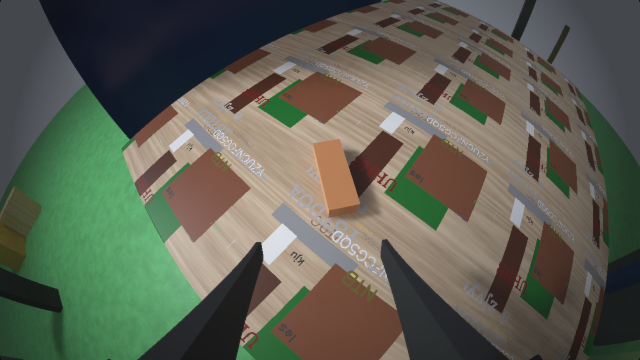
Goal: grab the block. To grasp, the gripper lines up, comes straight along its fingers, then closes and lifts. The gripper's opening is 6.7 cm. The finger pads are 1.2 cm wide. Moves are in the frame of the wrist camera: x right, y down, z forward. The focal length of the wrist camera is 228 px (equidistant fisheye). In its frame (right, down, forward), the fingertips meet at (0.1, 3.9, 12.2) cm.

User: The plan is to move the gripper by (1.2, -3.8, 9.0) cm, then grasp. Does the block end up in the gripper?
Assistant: No.
